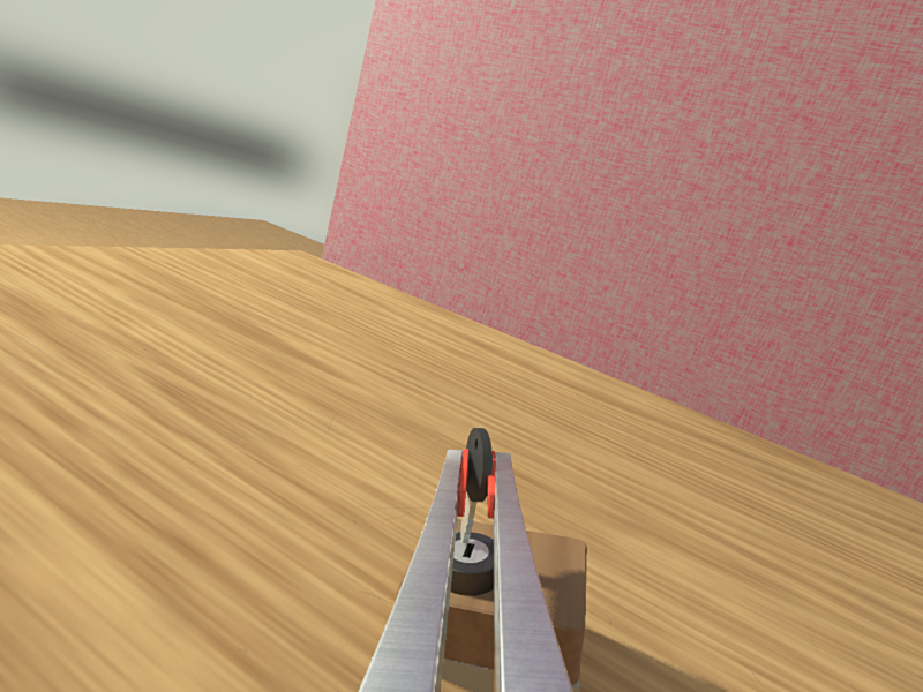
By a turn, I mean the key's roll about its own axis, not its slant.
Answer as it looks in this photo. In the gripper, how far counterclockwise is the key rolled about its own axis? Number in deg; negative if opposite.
14
